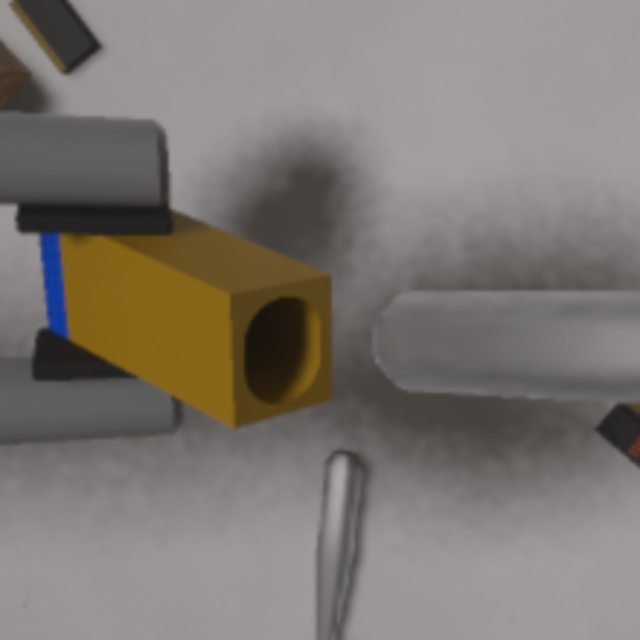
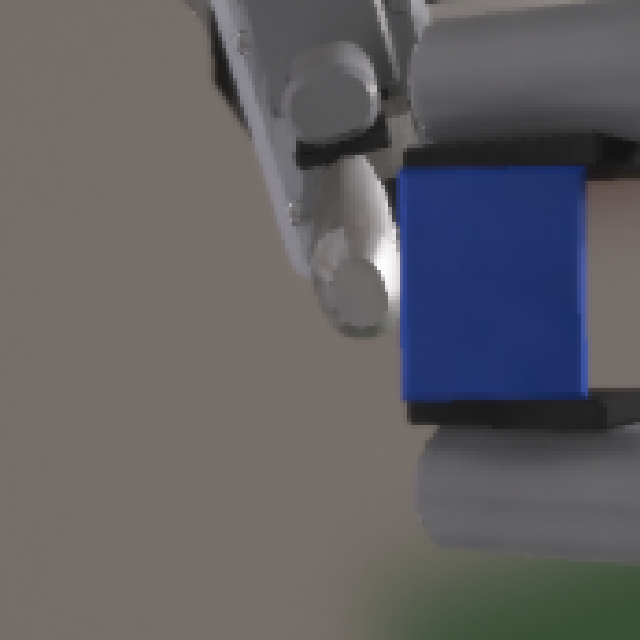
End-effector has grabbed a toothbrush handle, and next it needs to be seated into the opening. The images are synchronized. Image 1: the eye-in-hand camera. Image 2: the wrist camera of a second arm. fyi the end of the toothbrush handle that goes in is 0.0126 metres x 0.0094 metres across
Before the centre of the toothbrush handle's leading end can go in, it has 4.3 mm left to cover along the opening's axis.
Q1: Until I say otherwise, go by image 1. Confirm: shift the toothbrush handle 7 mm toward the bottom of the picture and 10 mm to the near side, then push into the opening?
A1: Not yet. Tilt the toothbrush handle's back end 15° toward the bottom of the picture and 5° to the far side, pivoting on its leading end. Turn it 14° counterclockwise, as seen from its back end. Then make that move, and push it straight in.
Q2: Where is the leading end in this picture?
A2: (389, 340)
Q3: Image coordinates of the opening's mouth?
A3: (283, 350)
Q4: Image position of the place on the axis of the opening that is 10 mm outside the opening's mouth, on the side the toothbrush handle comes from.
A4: (337, 376)
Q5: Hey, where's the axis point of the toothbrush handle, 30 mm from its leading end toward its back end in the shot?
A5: (575, 345)
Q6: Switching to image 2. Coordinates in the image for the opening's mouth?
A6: (479, 290)
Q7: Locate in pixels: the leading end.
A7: (359, 292)
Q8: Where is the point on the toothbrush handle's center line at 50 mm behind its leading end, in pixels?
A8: (352, 196)
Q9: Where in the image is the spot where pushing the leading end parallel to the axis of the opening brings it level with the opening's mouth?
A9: (357, 292)
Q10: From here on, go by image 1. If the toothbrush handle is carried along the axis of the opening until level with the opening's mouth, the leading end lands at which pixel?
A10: (367, 330)
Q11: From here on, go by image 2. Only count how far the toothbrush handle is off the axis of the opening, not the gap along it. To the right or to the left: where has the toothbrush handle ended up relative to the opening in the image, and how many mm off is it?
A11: To the left, 12 mm
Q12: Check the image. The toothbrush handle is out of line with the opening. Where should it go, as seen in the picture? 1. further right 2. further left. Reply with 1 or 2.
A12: 1
